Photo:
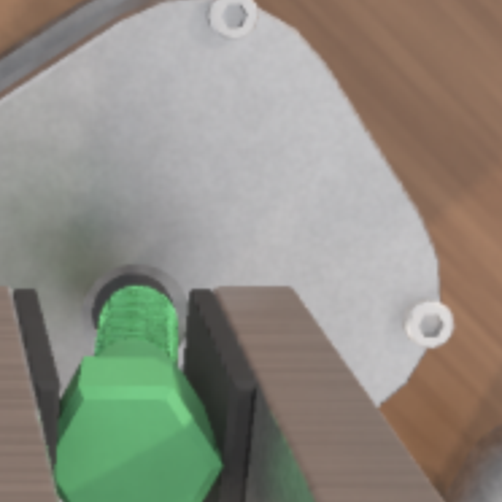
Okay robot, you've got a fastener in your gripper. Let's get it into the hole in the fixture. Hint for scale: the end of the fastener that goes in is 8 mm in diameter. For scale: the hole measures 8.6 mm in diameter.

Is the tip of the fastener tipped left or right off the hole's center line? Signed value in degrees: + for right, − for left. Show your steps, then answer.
Tip at (138, 322)
30 mm back along its center line: (130, 429)
If it were straight, that would be at (210, 430)
The difference has a component of 78.1 px left
At about 12.11 px/mm, that's 78.1 / 12.11 = 6.4 mm
Its rear end leans asin(6.4 / 30) = 12° that way, so its tip points right
So: 12
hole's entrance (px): (135, 317)
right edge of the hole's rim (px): (176, 317)
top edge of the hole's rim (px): (136, 276)
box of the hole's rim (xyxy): [94, 276, 176, 357]
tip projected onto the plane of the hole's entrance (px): (135, 316)
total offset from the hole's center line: 0.0 mm
